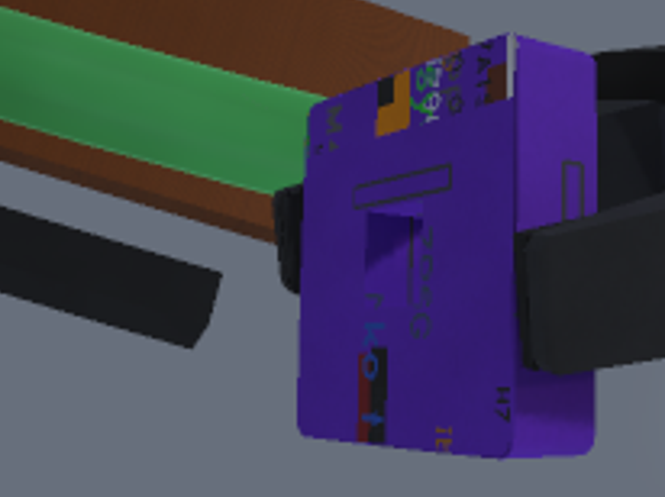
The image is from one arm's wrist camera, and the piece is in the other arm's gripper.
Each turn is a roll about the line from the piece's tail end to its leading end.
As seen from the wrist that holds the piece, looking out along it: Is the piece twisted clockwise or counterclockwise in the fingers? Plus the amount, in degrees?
Clockwise, 11 degrees
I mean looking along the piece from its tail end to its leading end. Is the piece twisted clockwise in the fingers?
Yes
